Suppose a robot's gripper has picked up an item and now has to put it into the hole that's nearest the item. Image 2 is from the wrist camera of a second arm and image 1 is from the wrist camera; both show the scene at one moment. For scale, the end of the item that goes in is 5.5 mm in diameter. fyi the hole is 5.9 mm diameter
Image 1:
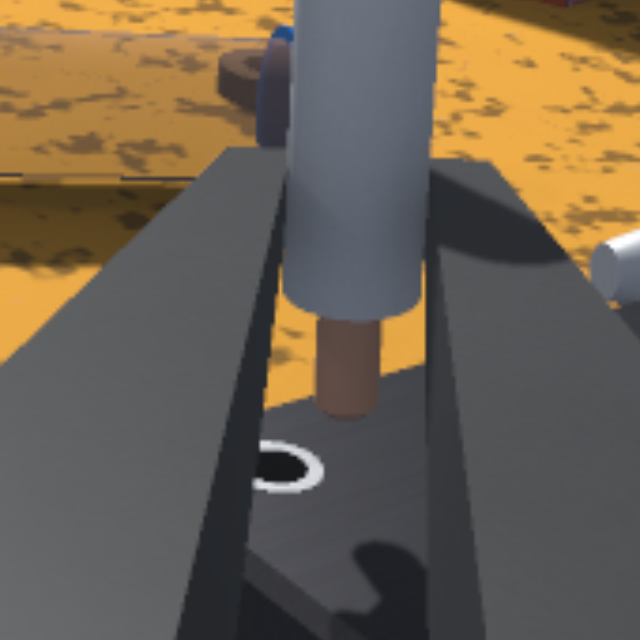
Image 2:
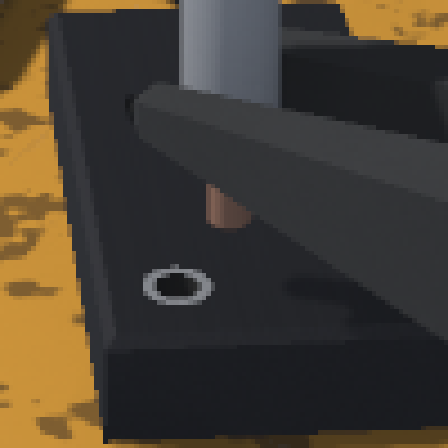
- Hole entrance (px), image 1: (274, 466)
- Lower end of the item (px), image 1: (345, 409)
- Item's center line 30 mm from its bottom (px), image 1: (363, 73)
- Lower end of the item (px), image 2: (229, 222)
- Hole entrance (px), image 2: (177, 286)
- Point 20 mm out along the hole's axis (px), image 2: (182, 147)
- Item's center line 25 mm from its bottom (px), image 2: (230, 48)
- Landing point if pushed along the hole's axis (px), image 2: (226, 279)
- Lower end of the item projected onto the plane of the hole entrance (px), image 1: (331, 497)
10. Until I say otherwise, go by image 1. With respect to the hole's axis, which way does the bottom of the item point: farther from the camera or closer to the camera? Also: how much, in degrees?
Farther, 1°
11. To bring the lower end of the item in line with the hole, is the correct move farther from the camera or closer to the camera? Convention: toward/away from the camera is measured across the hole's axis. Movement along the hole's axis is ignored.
Farther
